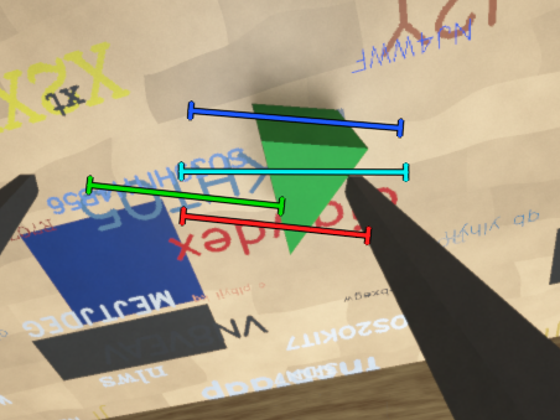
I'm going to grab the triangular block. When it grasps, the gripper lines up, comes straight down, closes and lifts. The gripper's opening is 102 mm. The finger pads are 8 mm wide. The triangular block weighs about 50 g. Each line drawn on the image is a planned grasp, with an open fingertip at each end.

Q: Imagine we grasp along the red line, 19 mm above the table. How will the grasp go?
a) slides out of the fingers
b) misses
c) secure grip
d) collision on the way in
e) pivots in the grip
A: c
